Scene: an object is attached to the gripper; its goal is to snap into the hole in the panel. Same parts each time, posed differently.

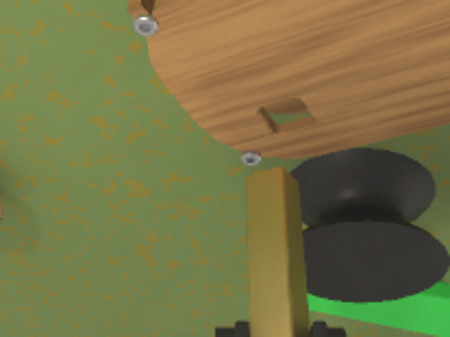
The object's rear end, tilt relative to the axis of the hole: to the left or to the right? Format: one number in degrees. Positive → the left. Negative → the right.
-4
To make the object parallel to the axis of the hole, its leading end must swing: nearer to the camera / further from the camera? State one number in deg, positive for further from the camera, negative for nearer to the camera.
+4
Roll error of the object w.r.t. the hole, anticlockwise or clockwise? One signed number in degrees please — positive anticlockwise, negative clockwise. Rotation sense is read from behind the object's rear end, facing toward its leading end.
+1
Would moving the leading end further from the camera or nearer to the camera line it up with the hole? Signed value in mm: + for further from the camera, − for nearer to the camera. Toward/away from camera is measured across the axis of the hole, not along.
-3.7
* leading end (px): [272, 179]
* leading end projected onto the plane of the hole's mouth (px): [274, 129]

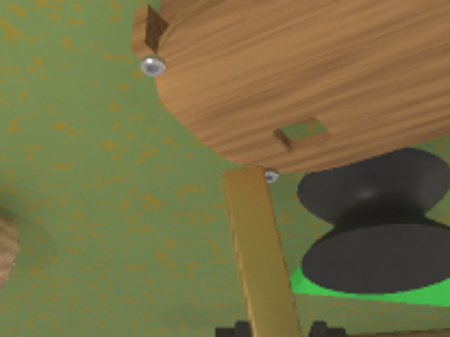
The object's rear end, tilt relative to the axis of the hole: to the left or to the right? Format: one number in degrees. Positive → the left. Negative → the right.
-9
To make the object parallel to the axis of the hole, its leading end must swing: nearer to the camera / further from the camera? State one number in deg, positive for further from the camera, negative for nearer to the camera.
+5
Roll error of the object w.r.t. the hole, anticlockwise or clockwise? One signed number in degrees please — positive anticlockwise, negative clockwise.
-31
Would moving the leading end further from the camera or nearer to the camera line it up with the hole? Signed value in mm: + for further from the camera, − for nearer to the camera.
-0.1
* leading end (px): [241, 177]
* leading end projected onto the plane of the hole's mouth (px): [240, 140]

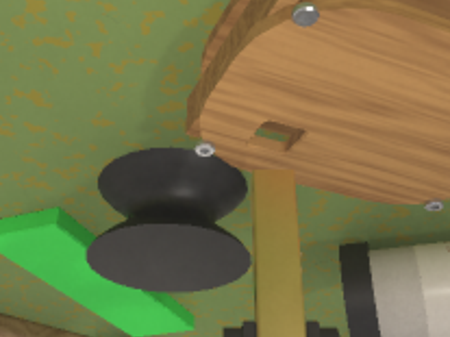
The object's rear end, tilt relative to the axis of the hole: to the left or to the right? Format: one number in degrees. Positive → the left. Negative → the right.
0
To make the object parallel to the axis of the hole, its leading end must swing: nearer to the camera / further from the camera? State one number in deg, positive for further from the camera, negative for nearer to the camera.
0
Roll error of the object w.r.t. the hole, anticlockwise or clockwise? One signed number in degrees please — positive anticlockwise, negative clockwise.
+24
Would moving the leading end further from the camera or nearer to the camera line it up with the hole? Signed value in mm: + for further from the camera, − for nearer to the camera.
+0.4
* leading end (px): [272, 179]
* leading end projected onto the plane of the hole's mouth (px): [270, 138]
